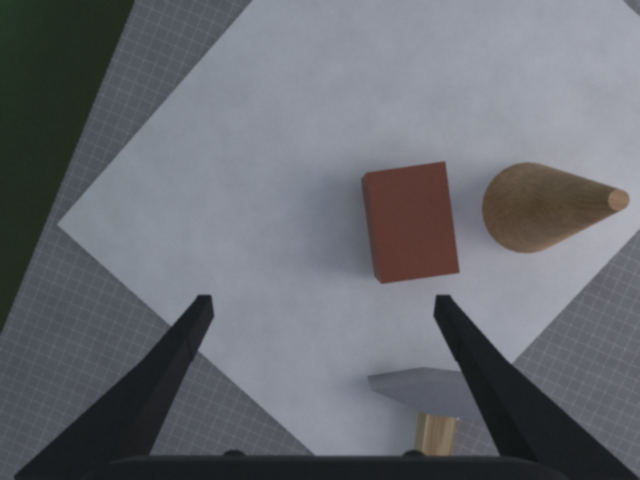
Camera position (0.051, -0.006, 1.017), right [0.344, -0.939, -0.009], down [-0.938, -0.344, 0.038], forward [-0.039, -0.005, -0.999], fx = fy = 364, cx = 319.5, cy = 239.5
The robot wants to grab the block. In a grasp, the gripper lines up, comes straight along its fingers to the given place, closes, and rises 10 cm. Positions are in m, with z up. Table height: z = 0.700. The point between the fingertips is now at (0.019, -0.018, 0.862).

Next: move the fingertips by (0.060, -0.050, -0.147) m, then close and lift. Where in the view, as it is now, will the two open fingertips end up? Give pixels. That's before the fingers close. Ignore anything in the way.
(347, 220) and (461, 220)

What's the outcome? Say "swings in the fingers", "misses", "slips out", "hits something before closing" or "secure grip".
secure grip

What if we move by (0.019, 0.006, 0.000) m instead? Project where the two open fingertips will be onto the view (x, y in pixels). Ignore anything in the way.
(214, 259) and (436, 259)

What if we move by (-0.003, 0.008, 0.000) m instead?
(193, 304) and (413, 304)
